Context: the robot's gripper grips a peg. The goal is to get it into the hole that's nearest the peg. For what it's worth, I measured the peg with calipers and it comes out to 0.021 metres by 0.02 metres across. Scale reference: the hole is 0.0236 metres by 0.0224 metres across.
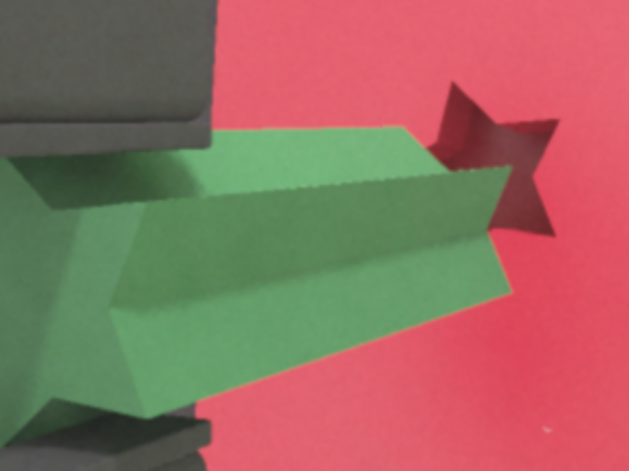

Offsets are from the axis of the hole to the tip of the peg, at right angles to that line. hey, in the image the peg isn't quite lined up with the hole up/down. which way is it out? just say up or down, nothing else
down
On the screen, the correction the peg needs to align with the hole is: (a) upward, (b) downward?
(a) upward
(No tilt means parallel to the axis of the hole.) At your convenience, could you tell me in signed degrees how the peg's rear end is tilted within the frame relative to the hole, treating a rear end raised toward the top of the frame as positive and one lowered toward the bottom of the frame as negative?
-5°
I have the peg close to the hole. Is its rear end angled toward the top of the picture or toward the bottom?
Bottom
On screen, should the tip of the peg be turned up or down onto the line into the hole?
down
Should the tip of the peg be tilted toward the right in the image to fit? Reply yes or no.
no
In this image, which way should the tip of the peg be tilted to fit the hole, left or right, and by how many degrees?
Left, 10 degrees
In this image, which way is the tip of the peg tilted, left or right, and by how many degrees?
Right, 10 degrees
